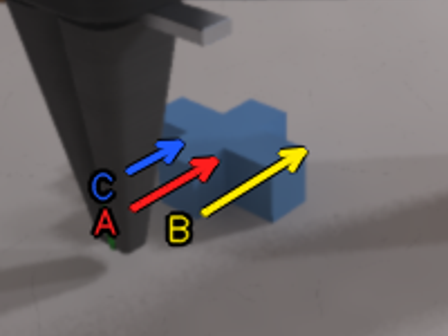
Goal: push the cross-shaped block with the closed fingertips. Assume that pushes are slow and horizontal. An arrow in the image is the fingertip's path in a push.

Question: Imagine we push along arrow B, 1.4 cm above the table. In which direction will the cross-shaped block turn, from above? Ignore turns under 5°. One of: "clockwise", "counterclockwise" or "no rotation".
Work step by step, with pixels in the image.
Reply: The push goes from (204, 212) to (302, 151).
In the image, it goes mostly right.
The center of mass is at (224, 156).
The push's line passes below the center of mass.
Pushing right, below the center of mass, turns it counterclockwise.
Answer: counterclockwise
